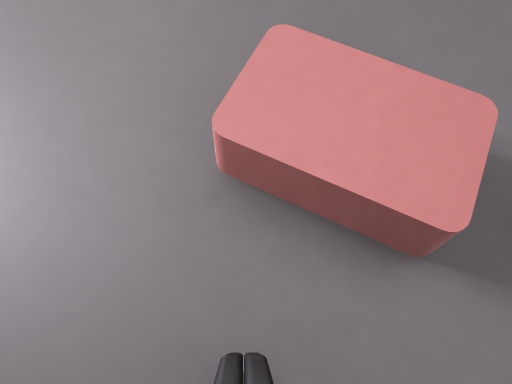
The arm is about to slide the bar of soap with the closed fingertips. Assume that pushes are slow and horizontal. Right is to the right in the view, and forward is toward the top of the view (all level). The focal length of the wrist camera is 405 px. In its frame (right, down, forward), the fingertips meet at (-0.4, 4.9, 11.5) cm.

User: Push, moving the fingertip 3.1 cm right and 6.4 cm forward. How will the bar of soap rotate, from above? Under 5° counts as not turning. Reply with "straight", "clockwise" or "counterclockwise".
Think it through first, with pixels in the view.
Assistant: The push goes from (243, 363) to (333, 166).
In the view, it goes mostly up.
The center of mass is at (348, 135).
The push's line passes through the center of mass.
Pushing up, through the center of mass, slides it with almost no turn.
Answer: straight
